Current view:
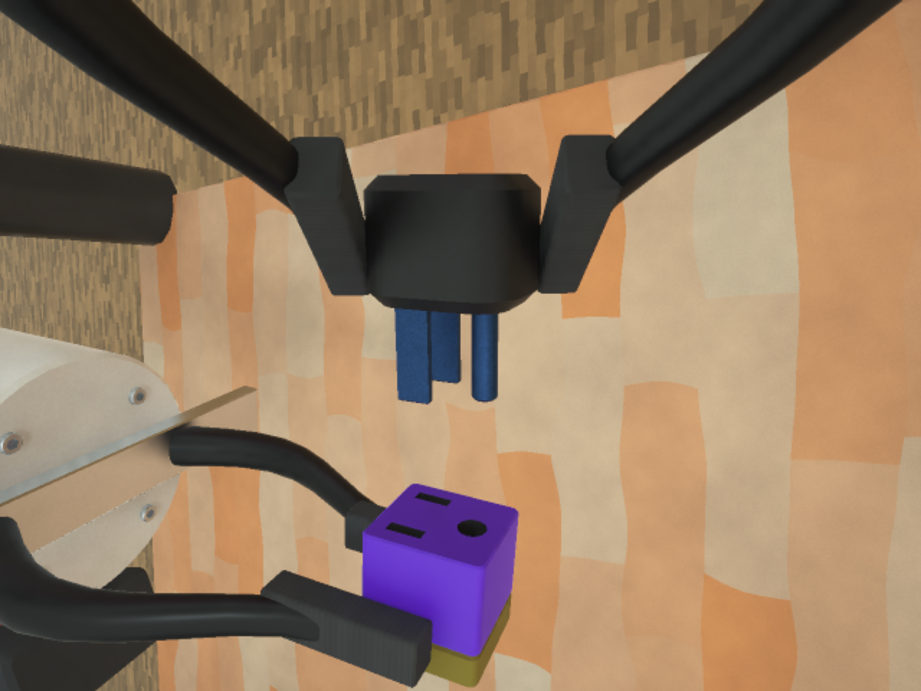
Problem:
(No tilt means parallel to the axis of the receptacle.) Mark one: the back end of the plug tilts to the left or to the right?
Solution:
left

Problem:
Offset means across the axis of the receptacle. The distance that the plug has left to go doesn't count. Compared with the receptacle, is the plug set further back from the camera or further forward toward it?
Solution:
Further back

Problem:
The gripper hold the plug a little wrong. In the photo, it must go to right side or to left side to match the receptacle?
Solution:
Left side

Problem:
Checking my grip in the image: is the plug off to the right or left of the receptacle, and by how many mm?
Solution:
Right, 0.9 mm
